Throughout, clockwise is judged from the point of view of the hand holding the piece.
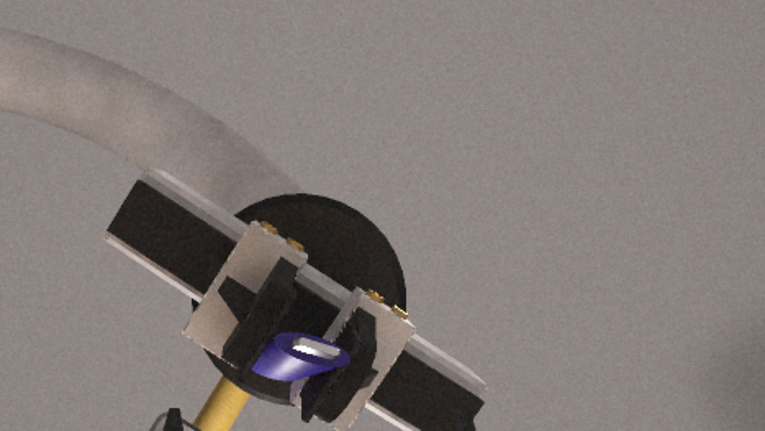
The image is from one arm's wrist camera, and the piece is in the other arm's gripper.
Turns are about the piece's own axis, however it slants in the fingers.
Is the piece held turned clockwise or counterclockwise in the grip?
Clockwise
